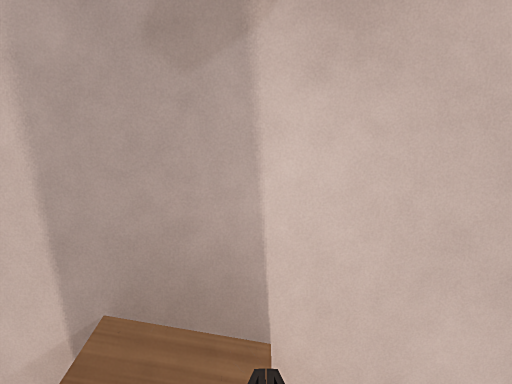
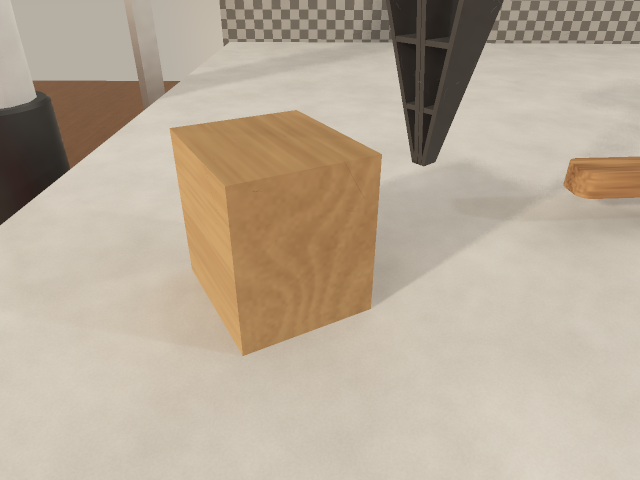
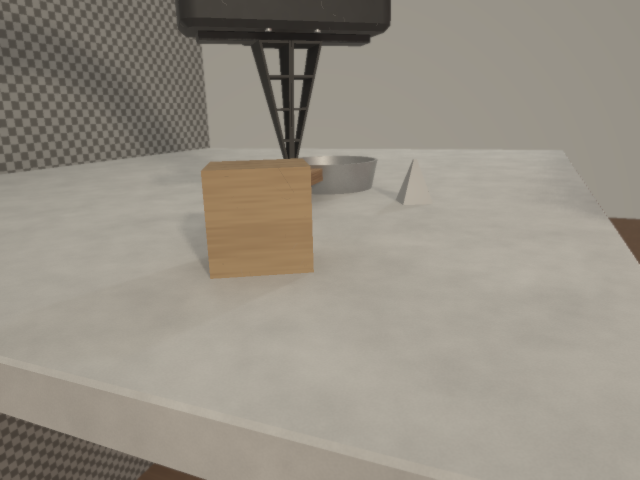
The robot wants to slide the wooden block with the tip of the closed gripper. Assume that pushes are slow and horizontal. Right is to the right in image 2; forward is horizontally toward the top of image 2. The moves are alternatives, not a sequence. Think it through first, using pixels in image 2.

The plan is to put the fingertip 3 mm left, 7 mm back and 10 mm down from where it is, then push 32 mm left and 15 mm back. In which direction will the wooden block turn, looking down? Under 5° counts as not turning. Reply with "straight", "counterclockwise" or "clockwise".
Center of mass: (272, 220)
Path: (415, 193) to (332, 211)
Looking along the push, its line passes 27 mm left of the center of mass.
Pushing on the left turns it clockwise.
Answer: clockwise

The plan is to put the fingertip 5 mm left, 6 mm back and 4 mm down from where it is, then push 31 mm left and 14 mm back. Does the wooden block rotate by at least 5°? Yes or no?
Center of mass: (272, 220)
Path: (412, 178) to (331, 194)
Looking along the push, its line passes 25 mm left of the center of mass.
Pushing on the left turns it clockwise.
Answer: Yes
